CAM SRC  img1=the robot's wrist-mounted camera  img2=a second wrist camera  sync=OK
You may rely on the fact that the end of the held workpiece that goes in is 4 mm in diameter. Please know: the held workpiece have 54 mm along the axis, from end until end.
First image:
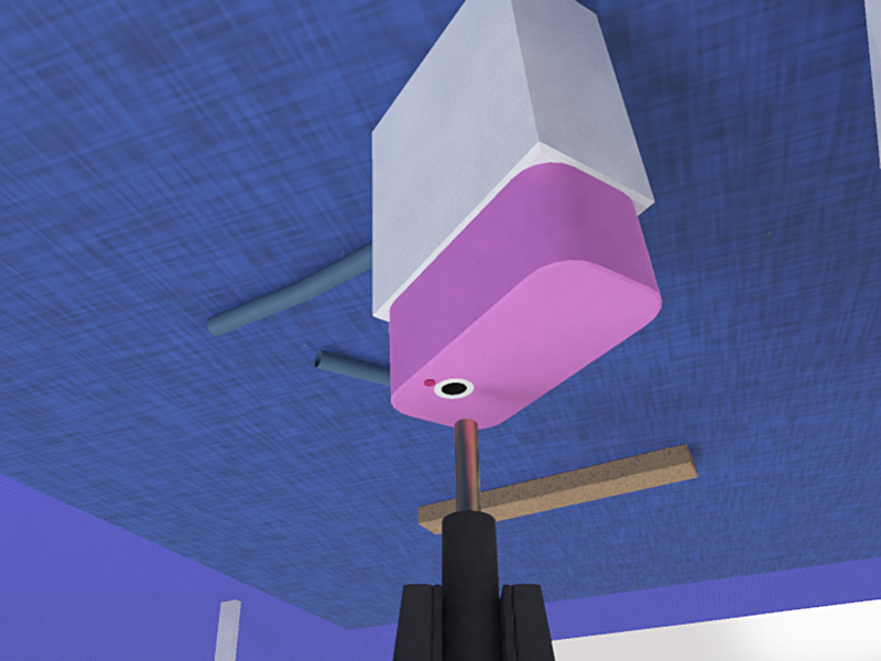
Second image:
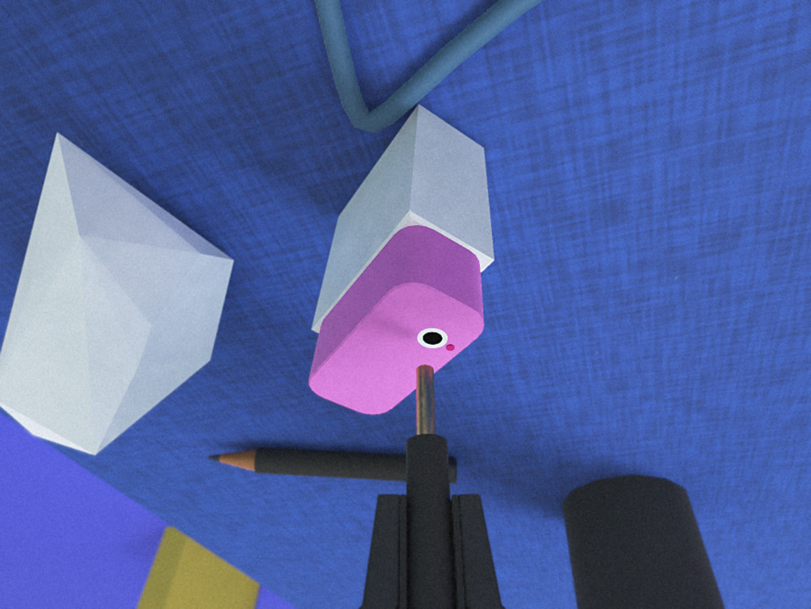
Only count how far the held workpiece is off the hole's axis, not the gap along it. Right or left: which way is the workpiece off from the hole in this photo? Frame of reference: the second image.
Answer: It's off to the left.
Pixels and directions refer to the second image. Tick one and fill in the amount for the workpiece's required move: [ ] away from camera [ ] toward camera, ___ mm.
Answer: Toward camera, 1.5 mm
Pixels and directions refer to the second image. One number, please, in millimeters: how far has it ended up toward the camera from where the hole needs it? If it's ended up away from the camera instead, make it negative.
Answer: -1.5 mm
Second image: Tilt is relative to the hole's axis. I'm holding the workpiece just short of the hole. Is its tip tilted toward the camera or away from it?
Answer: Toward the camera.
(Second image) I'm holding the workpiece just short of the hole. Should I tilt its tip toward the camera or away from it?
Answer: Away from the camera.
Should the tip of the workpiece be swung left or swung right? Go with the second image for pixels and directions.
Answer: It should be swung right.
